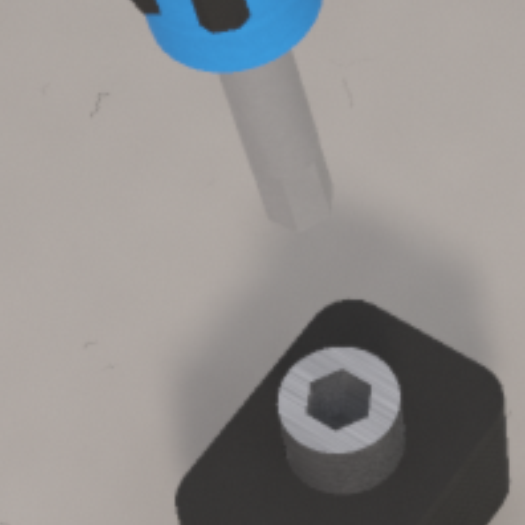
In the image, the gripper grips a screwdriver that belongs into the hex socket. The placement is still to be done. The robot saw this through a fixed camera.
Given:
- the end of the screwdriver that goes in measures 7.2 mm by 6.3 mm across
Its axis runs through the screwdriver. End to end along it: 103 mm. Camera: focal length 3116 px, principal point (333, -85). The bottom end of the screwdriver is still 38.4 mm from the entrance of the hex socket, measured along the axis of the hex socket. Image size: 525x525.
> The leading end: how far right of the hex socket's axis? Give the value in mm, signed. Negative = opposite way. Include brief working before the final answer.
Leading end at (301, 204), hex socket at (338, 399)
Gap along the axis ≈ 38.4 mm
Pushed straight in, it lands at (331, 408)
Its miss has a component of 8.8 px left
Scale that way ≈ 9.26 px/mm
Offset = 8.8 / 9.26 = 1.0 mm
So: -1.0
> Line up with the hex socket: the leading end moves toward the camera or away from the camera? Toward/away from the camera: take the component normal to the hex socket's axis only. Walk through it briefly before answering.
Leading end at (301, 204), hex socket at (338, 399)
Gap along the axis ≈ 38.4 mm
Pushed straight in, it lands at (331, 408)
Its miss has a component of 7.3 px toward the camera
Scale that way ≈ 8.0 px/mm
Offset = 7.3 / 8.0 = 0.9 mm
So: away
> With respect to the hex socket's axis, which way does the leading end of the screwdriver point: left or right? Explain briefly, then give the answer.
Leading end at (301, 204)
20 mm back along its center line: (263, 86)
If it were straight, that would be at (283, 82)
The difference has a component of 20.8 px left
At about 10.69 px/mm, that's 20.8 / 10.69 = 1.9 mm
Its top leans asin(1.9 / 20) = 5° that way, so its leading end points right
So: right
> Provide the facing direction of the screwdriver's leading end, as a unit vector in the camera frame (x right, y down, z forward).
[0.17, 0.62, 0.76]
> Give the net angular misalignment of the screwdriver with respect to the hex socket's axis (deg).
6 degrees
